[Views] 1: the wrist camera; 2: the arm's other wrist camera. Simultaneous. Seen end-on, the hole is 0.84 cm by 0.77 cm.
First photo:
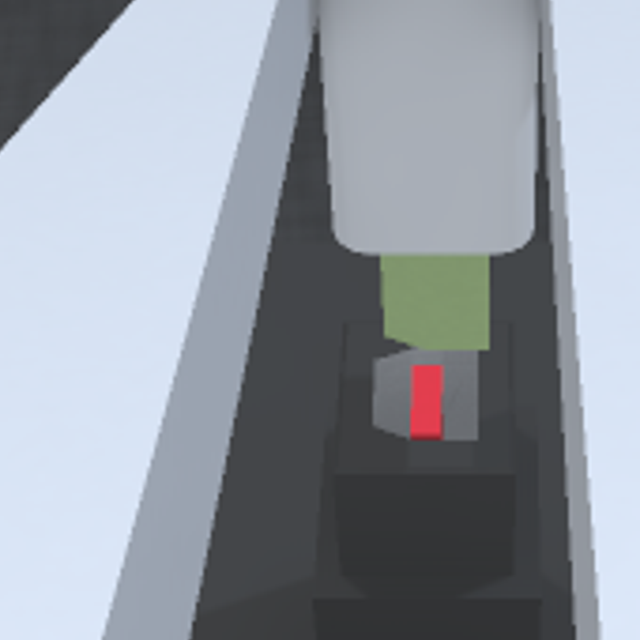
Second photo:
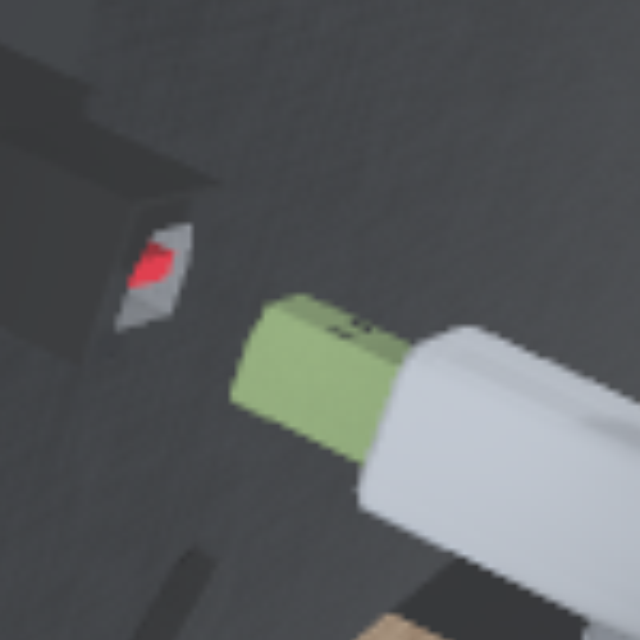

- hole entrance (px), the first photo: (426, 392)
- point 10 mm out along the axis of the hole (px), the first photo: (423, 303)
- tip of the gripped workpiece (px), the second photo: (267, 343)
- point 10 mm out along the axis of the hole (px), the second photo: (274, 330)
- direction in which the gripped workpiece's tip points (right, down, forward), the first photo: [0.00, 0.78, 0.63]
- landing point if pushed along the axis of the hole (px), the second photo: (153, 288)
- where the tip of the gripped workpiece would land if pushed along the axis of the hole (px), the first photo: (440, 394)
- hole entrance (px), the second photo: (158, 275)
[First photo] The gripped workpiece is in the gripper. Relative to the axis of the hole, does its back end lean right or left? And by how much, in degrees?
0.0°
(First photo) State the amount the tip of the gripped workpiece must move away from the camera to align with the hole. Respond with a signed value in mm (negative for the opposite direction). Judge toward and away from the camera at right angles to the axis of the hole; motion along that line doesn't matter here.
0.2
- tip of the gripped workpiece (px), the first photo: (438, 306)
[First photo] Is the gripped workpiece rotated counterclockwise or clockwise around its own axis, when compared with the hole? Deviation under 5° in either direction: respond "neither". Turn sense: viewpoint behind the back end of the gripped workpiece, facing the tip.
neither
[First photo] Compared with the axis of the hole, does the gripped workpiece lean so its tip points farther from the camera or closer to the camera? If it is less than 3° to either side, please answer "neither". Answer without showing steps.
neither
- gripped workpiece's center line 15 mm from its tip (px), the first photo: (434, 157)
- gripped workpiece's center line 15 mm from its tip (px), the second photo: (446, 428)
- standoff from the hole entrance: 9.8 mm
